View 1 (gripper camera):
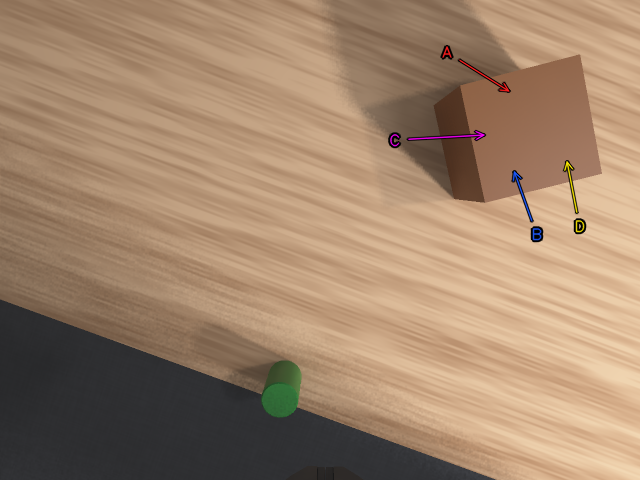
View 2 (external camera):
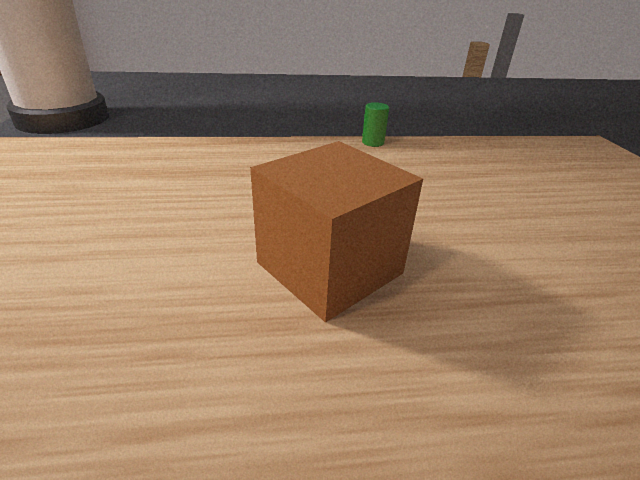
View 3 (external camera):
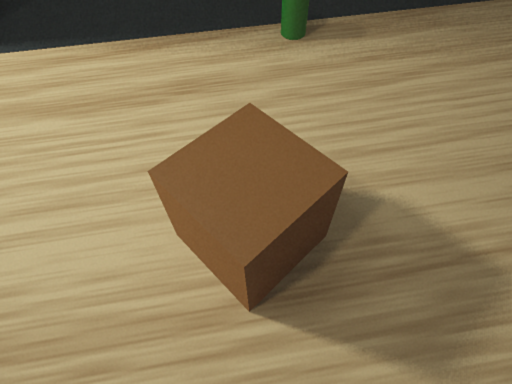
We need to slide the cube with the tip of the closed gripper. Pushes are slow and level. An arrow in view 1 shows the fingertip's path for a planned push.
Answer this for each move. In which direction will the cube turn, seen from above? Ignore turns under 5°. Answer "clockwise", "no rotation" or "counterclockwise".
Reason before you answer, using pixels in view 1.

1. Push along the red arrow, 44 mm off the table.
Center of mass: (509, 136)
Path: (459, 60) to (508, 90)
Looking along the push, its line passes 16 mm left of the center of mass.
Pushing on the left turns it clockwise.
Answer: clockwise
